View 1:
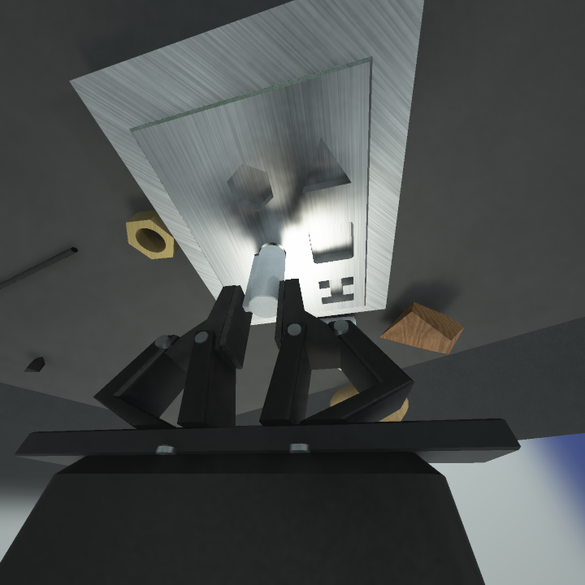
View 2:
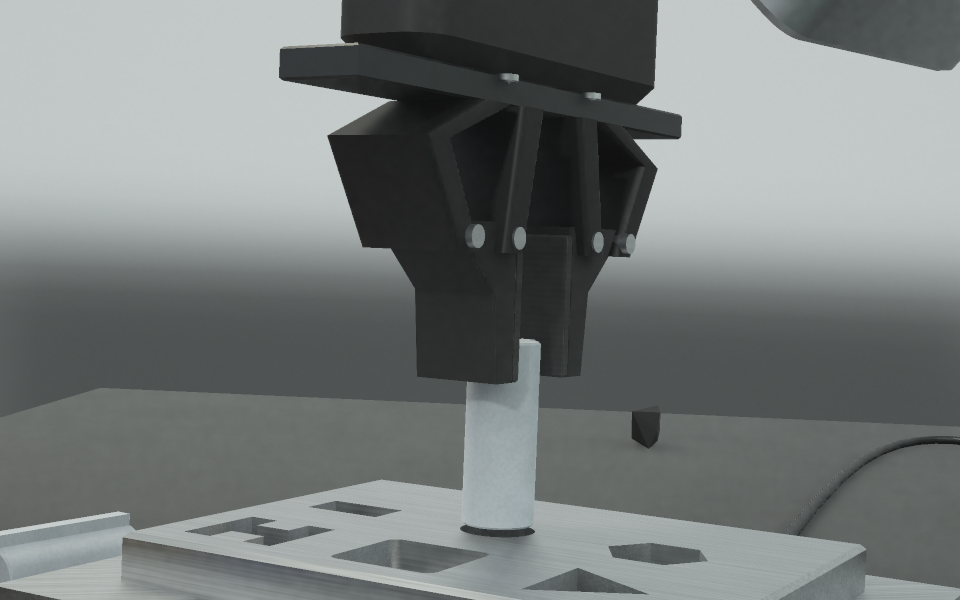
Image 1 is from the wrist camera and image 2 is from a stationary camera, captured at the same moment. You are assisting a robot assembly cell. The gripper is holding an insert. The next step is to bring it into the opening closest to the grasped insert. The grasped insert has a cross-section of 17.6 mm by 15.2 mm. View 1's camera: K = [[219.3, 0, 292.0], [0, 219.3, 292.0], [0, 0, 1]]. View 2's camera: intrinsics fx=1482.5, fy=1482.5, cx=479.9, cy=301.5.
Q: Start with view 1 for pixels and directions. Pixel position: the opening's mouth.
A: [272, 254]
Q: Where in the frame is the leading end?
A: [272, 256]
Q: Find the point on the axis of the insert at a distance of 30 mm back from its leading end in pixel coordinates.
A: [267, 293]
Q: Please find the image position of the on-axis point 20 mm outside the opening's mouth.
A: [269, 277]
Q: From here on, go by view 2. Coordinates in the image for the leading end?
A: [497, 523]
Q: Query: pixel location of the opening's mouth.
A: [497, 529]
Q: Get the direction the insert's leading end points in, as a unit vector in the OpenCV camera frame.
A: [-0.04, 1.00, 0.04]
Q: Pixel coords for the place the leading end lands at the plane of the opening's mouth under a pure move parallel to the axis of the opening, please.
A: [497, 529]
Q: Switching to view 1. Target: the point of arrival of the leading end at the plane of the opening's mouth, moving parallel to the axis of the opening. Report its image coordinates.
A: [272, 254]
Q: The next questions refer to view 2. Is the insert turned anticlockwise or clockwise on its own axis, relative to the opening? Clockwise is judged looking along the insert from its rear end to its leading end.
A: clockwise
